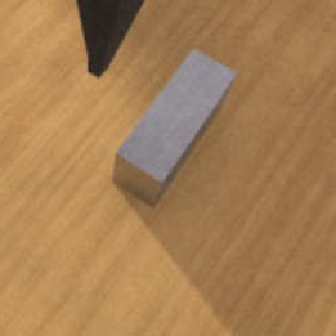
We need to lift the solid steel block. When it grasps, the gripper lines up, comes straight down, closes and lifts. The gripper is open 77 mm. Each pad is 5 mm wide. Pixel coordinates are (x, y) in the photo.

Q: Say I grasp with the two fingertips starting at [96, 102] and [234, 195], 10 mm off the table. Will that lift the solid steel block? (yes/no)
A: yes
